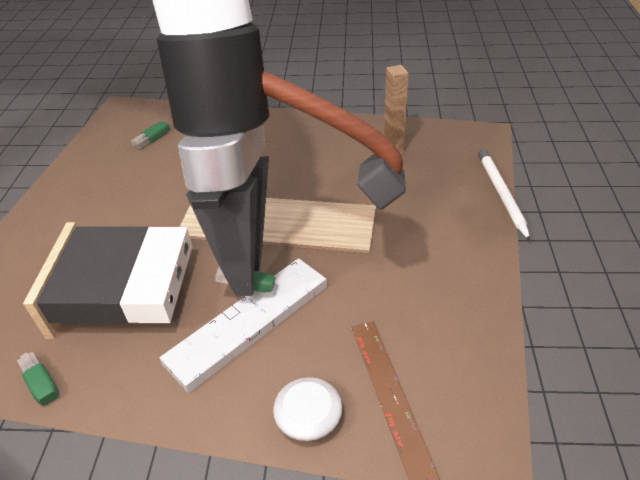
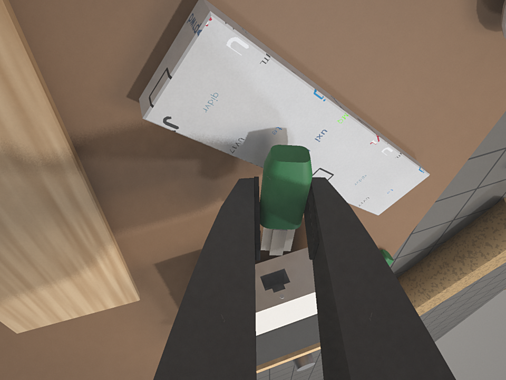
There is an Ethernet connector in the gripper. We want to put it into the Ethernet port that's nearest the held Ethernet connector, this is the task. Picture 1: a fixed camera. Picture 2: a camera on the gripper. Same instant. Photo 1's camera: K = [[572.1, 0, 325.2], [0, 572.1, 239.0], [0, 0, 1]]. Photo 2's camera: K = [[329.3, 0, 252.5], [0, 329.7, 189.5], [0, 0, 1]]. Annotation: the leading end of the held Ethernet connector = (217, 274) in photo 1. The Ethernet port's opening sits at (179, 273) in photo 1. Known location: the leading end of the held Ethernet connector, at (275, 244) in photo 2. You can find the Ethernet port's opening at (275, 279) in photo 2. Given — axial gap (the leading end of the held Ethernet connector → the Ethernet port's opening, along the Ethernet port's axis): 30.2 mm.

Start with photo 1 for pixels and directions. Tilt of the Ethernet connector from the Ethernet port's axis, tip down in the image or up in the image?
Up
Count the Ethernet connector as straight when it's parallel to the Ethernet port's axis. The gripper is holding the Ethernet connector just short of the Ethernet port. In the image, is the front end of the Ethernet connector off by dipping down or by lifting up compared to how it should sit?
up
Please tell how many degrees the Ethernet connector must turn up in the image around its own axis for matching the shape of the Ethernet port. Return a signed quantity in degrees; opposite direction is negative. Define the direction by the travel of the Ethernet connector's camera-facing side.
-18
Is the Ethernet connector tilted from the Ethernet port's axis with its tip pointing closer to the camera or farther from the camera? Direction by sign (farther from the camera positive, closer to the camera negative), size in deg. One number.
1
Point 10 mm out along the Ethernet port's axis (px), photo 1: (191, 273)
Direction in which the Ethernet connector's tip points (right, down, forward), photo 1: [-0.98, -0.17, 0.09]
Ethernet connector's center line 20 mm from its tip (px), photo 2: (281, 208)
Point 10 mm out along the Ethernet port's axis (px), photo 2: (275, 269)
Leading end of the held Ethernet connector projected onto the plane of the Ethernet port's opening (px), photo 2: (274, 277)
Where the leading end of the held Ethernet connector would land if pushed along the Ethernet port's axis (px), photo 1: (179, 274)
